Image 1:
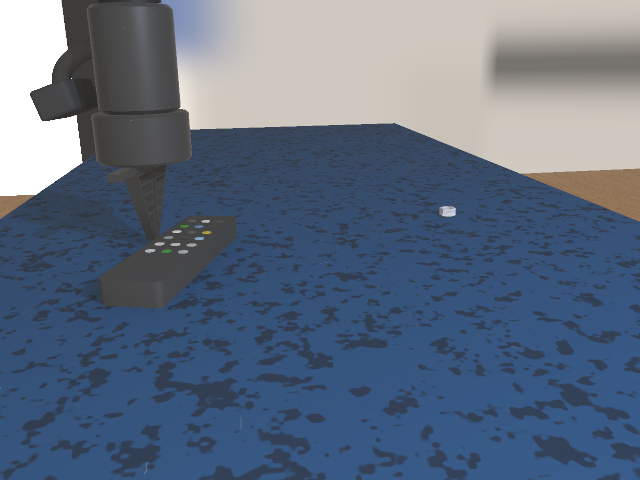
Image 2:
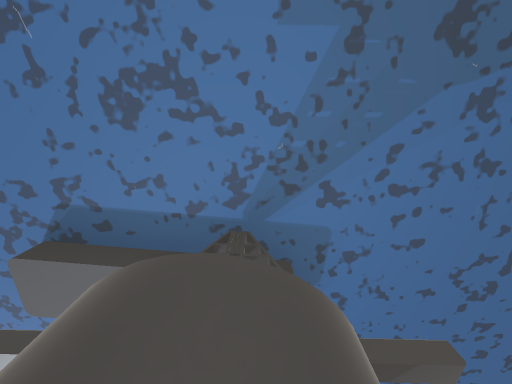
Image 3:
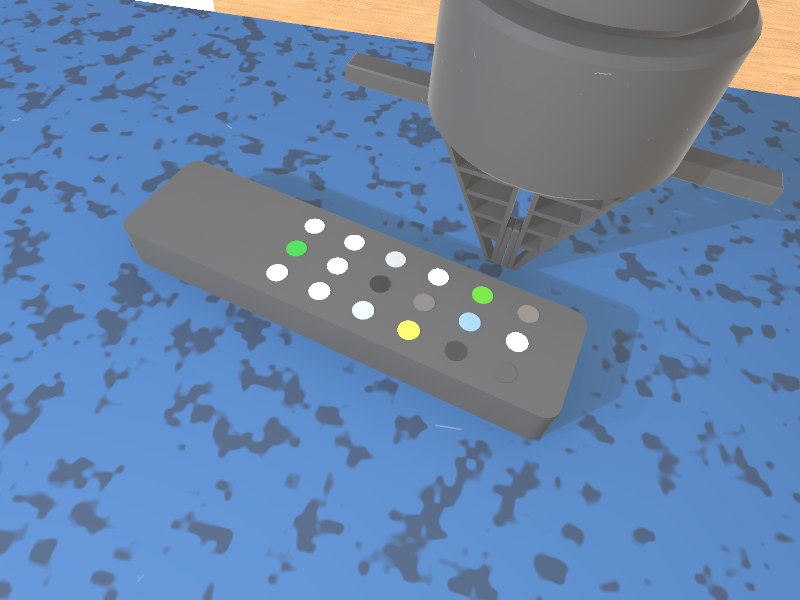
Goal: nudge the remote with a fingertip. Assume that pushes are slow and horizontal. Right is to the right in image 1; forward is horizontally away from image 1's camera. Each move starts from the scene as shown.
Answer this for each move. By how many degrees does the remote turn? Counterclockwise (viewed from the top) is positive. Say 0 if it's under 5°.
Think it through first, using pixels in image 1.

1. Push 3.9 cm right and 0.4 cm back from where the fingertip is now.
Center of mass: (178, 253)
Path: (153, 237) to (200, 238)
Looking along the push, its line passes 4.7 cm left of the center of mass.
Pushing on the left turns it clockwise.
Answer: -15

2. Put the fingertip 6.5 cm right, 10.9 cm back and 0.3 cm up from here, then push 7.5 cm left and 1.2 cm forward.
Center of mass: (178, 253)
Path: (210, 280) to (98, 275)
Looking along the push, its line passes 5.2 cm left of the center of mass.
Pushing on the left turns it clockwise.
Answer: -35

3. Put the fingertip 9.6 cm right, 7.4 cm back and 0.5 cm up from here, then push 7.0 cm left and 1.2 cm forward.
Center of mass: (178, 253)
Path: (264, 259) to (166, 256)
Looking along the push, its line passes 1.3 cm left of the center of mass.
Pushing on the left turns it clockwise.
Answer: -15

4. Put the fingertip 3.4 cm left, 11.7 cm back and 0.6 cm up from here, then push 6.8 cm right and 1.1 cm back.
Center of mass: (178, 253)
Path: (47, 282) to (152, 287)
Looking along the push, its line passes 7.6 cm right of the center of mass.
Pushing on the right turns it counterclockwise.
Answer: 20

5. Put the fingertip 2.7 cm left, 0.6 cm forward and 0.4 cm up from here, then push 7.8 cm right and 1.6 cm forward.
Center of mass: (178, 253)
Path: (121, 231) to (220, 224)
Looking along the push, its line passes 6.7 cm left of the center of mass.
Pushing on the left turns it clockwise.
Answer: -18
